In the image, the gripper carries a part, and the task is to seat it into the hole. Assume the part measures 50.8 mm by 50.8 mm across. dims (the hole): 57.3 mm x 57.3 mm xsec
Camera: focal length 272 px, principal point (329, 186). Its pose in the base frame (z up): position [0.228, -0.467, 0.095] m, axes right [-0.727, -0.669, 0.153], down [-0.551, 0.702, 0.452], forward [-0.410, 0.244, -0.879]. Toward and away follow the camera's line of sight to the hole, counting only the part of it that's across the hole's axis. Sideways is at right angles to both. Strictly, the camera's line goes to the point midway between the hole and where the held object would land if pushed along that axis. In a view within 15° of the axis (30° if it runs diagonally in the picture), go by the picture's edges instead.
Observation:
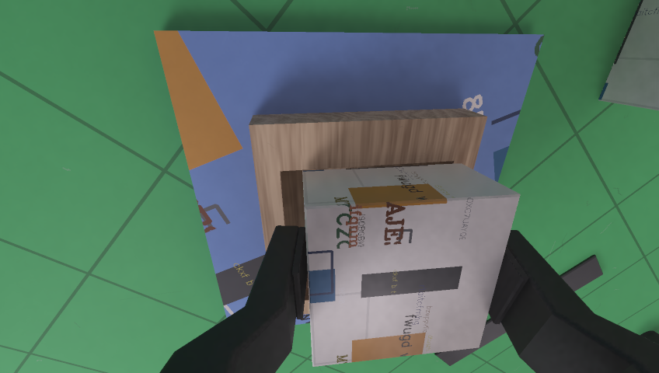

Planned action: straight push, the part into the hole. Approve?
Not yet. Swing the part's back end 6° away from the viewer, pivoting on its leading end. Move the part 4.7 mm to the left. Then push it straight in.
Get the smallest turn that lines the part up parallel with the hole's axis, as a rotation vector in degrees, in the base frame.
[-2, -6, 0]
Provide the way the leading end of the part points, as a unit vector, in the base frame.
[-0.10, 0.04, -0.99]
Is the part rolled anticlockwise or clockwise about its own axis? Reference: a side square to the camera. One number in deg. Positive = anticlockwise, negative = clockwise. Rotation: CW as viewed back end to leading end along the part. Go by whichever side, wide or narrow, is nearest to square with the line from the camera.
-26
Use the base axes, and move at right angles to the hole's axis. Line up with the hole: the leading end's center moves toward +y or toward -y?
+y
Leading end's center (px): (379, 236)
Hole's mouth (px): (365, 238)
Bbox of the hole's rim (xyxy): [279, 160, 454, 302]
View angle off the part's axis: 36°
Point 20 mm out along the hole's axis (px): (383, 278)
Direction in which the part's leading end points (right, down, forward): [-0.11, -0.37, 0.92]
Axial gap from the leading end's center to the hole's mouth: 4.5 mm
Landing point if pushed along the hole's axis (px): (375, 228)
